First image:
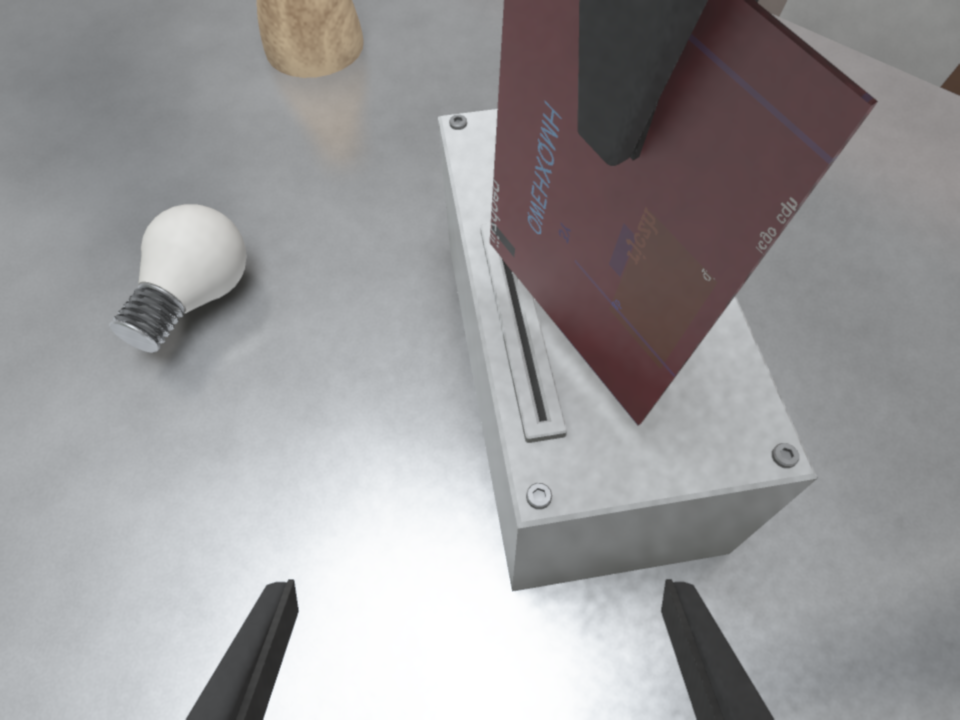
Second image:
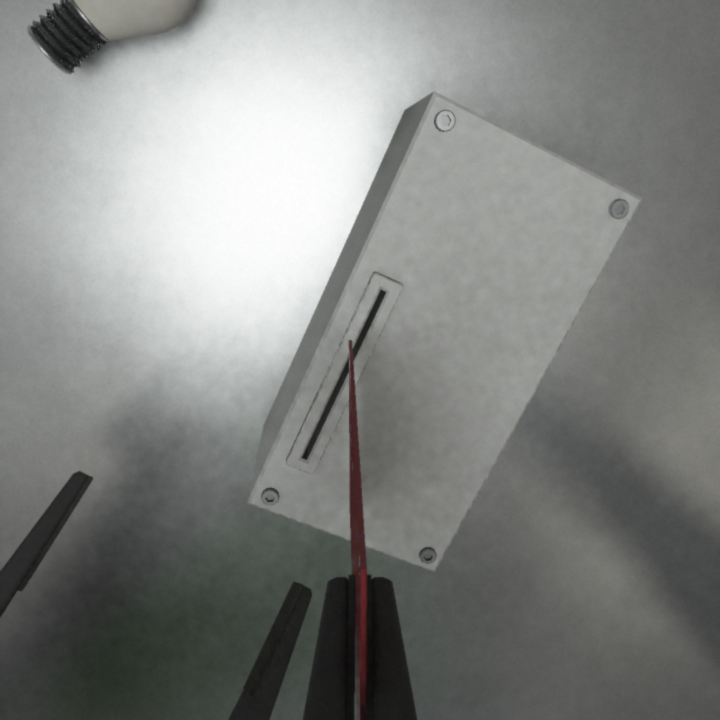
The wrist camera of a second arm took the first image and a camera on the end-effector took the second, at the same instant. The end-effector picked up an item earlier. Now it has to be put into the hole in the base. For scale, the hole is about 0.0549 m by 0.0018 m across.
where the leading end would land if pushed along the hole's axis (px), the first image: (557, 349)
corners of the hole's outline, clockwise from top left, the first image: (496, 233), (503, 232), (547, 417), (539, 418)

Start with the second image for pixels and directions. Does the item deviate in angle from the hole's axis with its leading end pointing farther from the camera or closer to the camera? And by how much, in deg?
6° closer

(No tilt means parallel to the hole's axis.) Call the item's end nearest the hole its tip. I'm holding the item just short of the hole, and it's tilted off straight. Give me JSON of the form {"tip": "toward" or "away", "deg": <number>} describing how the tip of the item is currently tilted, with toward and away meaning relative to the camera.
{"tip": "toward", "deg": 6}
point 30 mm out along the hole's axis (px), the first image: (524, 231)
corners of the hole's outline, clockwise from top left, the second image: (380, 291), (386, 294), (307, 459), (301, 457)
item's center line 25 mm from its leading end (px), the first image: (578, 265)
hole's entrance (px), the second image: (342, 378)
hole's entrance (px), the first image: (519, 317)
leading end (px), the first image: (560, 328)
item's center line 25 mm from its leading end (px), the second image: (353, 482)

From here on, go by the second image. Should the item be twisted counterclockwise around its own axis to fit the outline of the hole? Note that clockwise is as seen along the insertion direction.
no
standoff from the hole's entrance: 0.88 cm

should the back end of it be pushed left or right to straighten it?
right

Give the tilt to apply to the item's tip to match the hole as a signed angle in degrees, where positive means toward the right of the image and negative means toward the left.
-2°
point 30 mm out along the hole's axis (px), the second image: (346, 418)
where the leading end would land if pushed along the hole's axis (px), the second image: (349, 419)

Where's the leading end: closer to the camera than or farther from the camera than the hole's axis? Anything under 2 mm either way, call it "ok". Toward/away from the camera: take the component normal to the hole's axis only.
farther

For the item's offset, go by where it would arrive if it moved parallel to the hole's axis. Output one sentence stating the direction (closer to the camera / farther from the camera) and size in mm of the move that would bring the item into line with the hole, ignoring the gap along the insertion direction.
Move it 12.4 mm closer to the camera.
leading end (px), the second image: (350, 431)

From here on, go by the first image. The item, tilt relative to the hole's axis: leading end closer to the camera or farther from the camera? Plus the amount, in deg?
6° farther

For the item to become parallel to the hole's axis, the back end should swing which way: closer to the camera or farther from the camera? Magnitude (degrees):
6° farther
